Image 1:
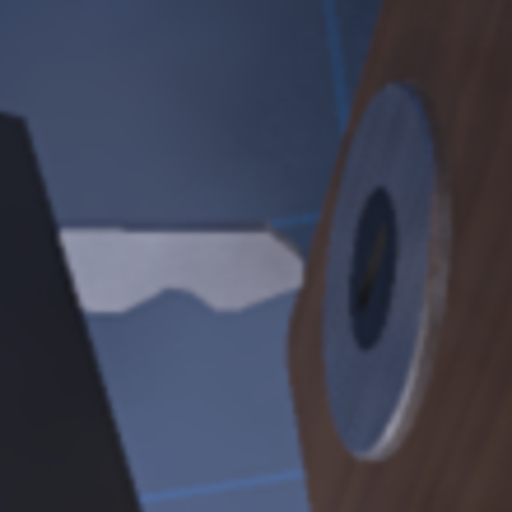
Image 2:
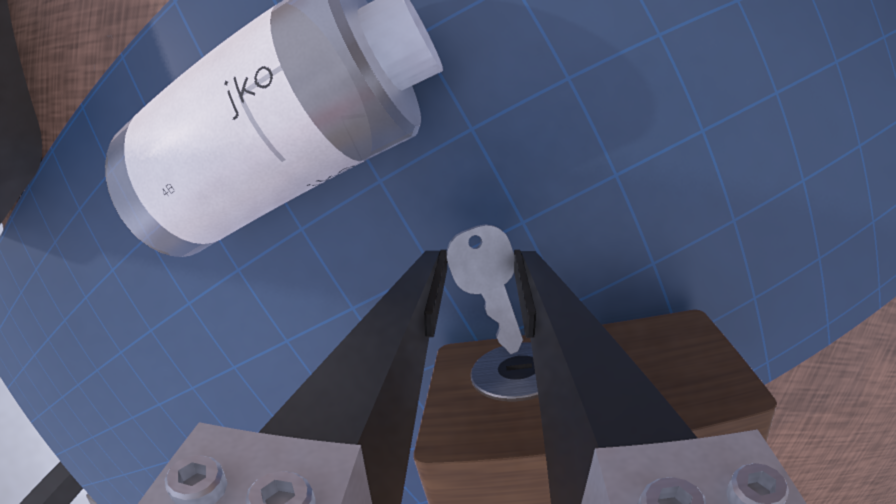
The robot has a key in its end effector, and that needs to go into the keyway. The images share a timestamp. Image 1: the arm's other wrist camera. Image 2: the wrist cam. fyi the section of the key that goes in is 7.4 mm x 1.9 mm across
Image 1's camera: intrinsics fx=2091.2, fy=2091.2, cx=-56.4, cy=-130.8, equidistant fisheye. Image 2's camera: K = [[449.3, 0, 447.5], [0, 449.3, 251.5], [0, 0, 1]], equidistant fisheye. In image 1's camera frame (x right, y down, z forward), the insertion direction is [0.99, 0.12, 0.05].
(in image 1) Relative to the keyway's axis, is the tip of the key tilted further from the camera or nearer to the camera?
nearer

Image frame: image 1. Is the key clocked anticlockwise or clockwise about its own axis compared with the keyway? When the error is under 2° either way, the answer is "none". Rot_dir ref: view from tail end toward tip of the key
anticlockwise

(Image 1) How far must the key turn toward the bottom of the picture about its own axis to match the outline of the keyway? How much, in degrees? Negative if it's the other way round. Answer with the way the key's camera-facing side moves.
12.8

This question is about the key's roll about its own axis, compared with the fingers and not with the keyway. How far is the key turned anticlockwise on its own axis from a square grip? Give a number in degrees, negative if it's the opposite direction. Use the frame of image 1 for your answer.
9.6

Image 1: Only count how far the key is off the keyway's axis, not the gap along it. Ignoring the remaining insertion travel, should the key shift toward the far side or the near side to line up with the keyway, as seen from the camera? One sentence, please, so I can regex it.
It should shift toward the near side.

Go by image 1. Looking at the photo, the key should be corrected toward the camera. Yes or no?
Yes

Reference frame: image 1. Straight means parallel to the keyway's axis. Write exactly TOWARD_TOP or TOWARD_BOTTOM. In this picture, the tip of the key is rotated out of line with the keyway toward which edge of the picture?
TOWARD_TOP

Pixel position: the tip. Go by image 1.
(302, 268)

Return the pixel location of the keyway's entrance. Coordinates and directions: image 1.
(372, 269)

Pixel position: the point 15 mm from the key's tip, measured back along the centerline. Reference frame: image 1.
(116, 267)

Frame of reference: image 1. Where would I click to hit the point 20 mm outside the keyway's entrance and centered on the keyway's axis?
(128, 247)

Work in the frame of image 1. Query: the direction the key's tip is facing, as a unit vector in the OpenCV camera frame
[0.99, 0.00, -0.12]

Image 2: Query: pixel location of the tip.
(513, 351)

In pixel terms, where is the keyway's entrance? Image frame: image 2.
(519, 367)

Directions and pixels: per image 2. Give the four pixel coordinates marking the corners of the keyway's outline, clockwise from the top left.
(506, 366), (531, 363), (532, 367), (506, 370)

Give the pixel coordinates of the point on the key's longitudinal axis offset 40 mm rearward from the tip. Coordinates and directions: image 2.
(470, 229)

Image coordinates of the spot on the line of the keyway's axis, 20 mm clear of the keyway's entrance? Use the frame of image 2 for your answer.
(511, 310)

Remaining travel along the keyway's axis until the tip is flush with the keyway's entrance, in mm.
5.5 mm

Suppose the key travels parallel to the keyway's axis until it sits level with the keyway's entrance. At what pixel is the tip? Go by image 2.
(515, 366)

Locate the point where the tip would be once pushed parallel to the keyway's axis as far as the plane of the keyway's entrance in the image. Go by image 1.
(368, 273)

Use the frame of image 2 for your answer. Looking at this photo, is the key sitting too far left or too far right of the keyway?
It's sitting too far left.
